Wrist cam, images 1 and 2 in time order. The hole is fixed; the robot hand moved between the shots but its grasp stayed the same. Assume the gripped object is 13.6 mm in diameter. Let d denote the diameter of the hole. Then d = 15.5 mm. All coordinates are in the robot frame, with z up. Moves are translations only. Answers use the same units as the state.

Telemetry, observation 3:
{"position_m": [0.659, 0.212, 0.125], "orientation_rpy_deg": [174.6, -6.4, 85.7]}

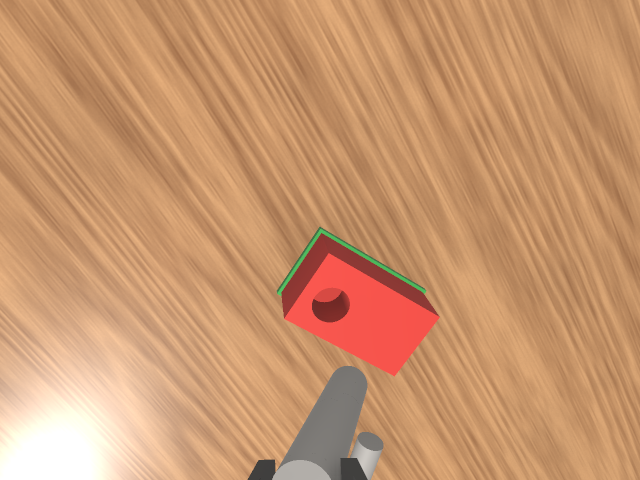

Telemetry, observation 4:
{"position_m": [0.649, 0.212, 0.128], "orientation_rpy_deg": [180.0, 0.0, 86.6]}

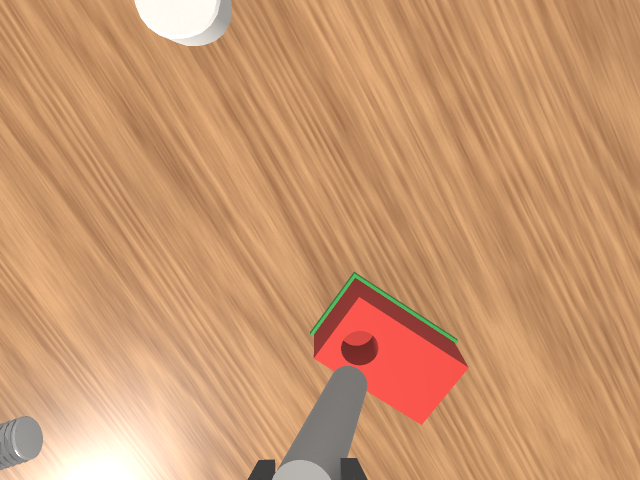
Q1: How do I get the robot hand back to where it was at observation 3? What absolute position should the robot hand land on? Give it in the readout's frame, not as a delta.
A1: [0.659, 0.212, 0.125]
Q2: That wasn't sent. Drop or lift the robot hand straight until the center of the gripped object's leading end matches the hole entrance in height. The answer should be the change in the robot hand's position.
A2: [0.000, 0.000, -0.030]
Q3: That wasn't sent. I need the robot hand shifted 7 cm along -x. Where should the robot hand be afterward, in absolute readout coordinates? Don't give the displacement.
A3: [0.579, 0.212, 0.128]
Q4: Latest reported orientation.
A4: [180.0, 0.0, 86.6]
